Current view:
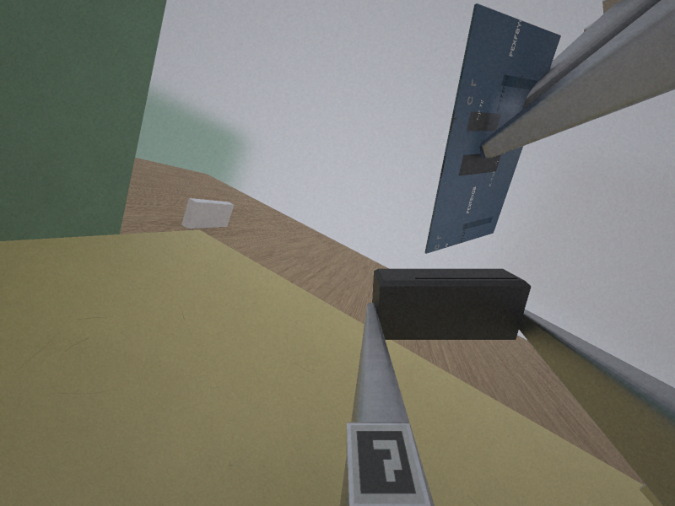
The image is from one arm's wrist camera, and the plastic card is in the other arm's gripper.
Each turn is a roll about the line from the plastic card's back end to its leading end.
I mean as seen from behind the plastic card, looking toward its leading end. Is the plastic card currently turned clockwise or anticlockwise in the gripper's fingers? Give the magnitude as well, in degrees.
Anticlockwise, 28 degrees
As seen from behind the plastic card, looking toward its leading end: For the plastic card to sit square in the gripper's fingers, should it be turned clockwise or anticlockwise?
Clockwise
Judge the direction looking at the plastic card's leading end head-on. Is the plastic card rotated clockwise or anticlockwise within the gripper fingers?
Clockwise
